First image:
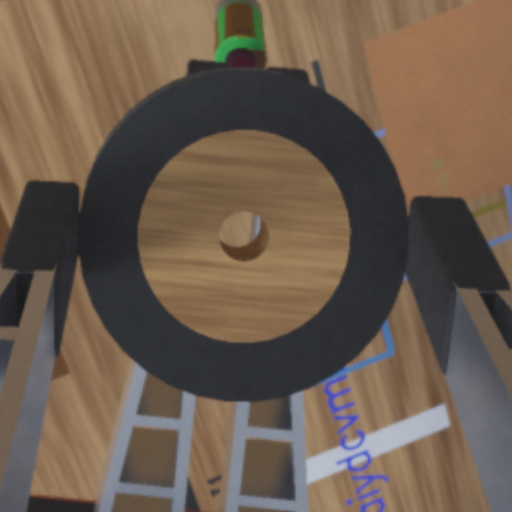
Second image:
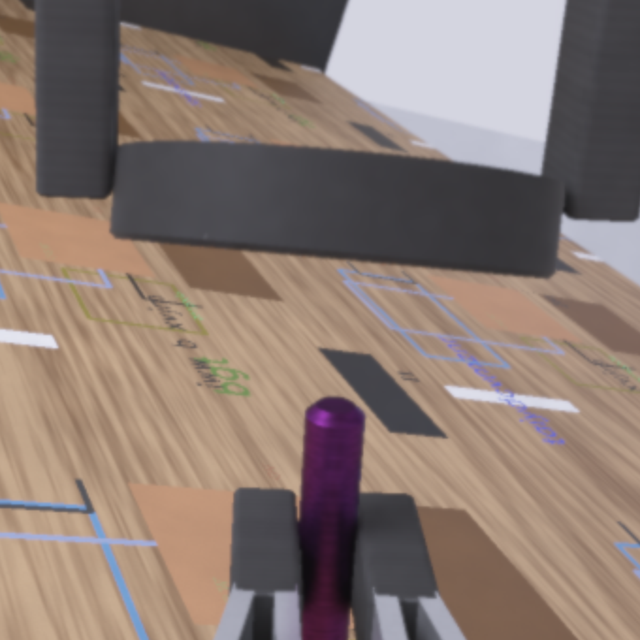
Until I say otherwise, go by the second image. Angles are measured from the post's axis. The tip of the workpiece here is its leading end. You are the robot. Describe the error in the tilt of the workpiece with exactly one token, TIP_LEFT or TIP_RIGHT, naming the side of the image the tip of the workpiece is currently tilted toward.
TIP_LEFT

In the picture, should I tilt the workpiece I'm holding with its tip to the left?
No

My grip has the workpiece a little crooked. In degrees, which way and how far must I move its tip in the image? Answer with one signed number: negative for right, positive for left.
-2°

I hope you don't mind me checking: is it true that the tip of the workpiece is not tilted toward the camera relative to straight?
No

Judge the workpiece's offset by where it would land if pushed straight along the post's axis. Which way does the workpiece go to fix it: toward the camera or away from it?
Away from the camera, 0.7 mm.

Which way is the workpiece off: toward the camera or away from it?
Toward the camera, 0.7 mm.

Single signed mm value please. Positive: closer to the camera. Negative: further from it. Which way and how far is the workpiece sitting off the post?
0.7

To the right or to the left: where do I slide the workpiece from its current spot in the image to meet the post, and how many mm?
To the right, 2.2 mm

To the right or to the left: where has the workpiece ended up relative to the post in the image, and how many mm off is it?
To the left, 2.2 mm

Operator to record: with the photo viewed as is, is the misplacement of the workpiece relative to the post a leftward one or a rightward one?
Leftward
